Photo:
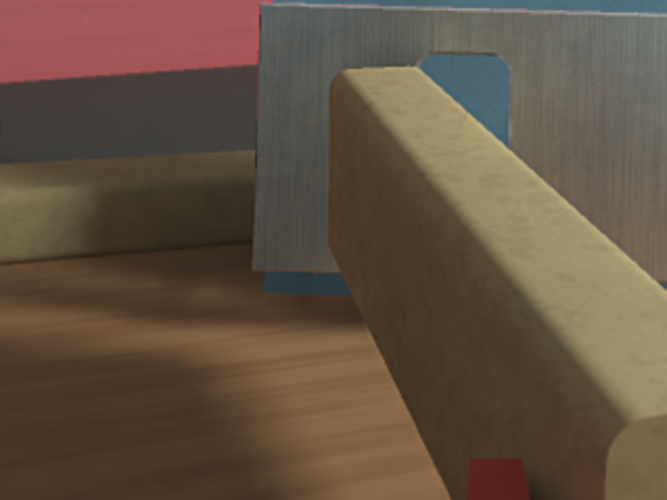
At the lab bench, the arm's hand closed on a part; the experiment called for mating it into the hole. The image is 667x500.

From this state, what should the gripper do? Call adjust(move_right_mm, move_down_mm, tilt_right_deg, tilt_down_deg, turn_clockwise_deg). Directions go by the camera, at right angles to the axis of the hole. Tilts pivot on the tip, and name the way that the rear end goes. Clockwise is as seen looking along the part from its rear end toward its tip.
adjust(18.0, 1.3, -15, -6, 2)
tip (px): (378, 163)
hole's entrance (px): (461, 144)
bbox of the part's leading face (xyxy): [328, 65, 427, 261]
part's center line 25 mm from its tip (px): (407, 203)
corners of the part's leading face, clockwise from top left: (329, 70), (427, 65), (425, 252), (328, 261)
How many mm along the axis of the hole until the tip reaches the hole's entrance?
Can't tell exactly from nearly end-on: roughly 14 to 44 mm. A look from the side would help.
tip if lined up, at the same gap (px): (464, 169)
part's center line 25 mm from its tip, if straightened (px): (372, 190)
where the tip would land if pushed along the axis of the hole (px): (383, 138)
